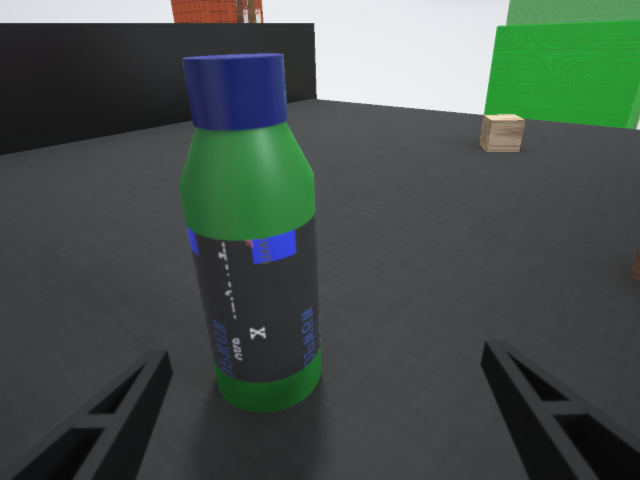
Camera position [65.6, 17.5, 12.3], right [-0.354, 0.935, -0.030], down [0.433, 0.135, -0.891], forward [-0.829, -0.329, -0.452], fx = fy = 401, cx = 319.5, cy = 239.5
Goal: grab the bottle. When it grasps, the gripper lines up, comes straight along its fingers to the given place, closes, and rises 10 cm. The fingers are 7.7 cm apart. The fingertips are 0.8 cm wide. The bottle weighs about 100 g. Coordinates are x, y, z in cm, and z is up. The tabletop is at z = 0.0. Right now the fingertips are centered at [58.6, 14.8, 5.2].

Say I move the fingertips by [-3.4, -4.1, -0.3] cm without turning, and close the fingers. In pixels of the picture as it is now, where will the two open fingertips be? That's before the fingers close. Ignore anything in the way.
[141, 275] and [358, 269]

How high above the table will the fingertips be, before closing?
4.9 cm

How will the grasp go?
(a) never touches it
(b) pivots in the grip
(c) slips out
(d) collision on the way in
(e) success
e
